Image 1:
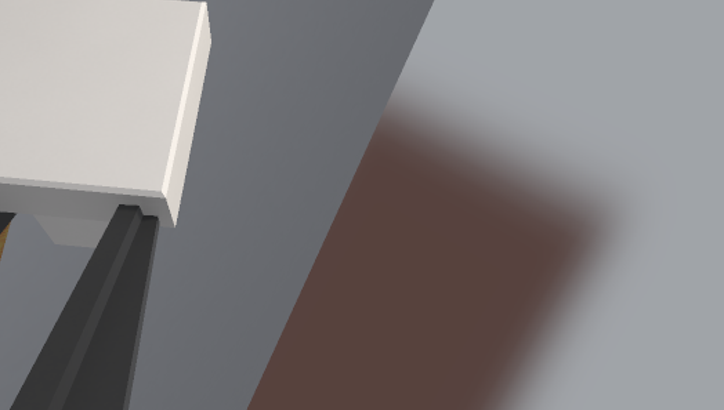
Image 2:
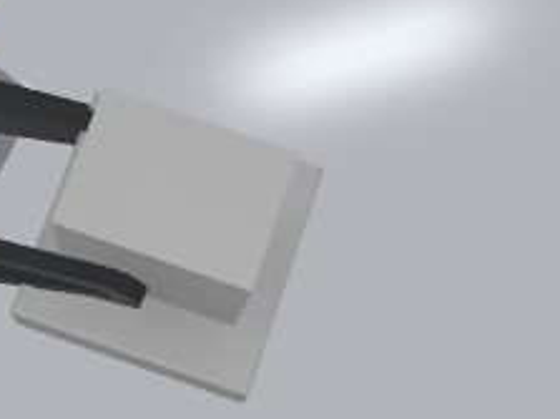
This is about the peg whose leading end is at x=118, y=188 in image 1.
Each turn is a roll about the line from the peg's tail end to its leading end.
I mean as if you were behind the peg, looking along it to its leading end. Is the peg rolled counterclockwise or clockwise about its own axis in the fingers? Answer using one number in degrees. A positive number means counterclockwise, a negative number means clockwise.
-5.0
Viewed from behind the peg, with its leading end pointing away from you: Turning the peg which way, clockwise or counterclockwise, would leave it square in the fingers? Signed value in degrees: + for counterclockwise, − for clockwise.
5.0
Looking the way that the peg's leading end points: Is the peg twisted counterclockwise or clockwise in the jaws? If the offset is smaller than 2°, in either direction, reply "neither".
clockwise
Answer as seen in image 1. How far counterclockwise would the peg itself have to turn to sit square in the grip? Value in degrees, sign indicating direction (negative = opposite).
5.0
